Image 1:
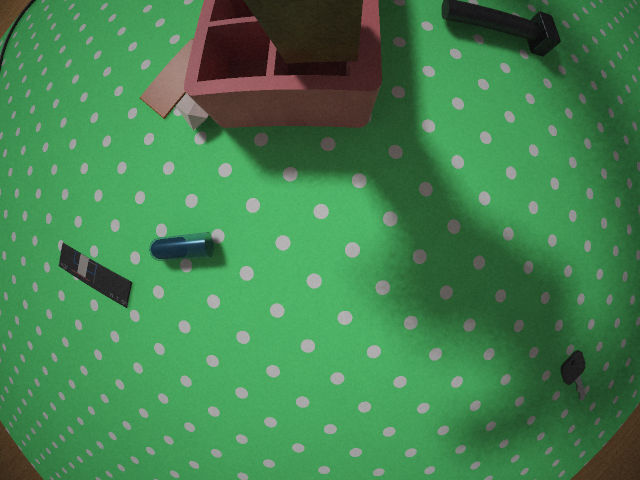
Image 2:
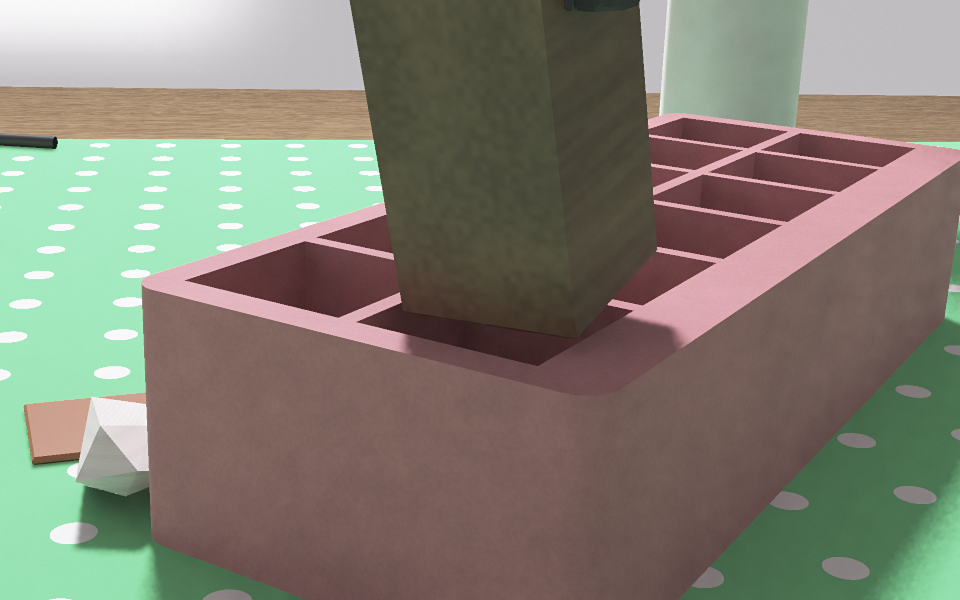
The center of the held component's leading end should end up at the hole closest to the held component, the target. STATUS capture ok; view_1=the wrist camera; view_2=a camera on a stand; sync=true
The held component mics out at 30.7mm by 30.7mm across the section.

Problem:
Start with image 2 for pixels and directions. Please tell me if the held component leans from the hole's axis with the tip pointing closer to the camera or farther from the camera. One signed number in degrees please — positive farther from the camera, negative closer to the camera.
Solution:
10
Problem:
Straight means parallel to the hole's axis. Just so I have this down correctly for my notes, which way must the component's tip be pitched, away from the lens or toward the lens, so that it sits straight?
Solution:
Toward
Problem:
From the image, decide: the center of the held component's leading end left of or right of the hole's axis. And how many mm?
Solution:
5 mm right
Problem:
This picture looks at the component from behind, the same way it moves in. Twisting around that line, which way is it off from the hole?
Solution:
Counterclockwise.
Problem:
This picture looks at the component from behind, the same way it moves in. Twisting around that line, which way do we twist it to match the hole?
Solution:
Clockwise.
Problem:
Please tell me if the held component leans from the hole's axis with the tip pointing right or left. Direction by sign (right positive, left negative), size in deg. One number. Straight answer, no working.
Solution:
9
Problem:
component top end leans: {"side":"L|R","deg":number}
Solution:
{"side":"L","deg":9}
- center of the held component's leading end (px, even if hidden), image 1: (321, 31)
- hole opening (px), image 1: (313, 45)
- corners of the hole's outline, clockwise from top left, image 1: (279, 19), (350, 19), (349, 76), (273, 75)
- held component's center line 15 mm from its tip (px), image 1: (318, 17)
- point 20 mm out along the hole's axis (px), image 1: (310, 18)
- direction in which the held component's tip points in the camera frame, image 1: [0.08, -0.26, 0.96]
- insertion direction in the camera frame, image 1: [0.02, -0.03, 1.00]
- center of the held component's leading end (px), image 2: (533, 283)
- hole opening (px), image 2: (498, 316)
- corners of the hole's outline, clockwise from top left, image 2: (355, 322), (466, 275), (634, 310), (537, 366)
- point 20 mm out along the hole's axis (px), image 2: (503, 196)
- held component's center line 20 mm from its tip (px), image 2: (519, 170)
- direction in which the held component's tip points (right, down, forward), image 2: [0.13, 0.88, 0.46]
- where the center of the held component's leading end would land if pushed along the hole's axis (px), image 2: (531, 314)
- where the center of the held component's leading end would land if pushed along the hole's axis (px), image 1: (321, 38)
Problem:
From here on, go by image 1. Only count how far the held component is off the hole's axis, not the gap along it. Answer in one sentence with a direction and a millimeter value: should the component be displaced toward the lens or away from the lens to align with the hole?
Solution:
It should be displaced 4 mm toward the lens.
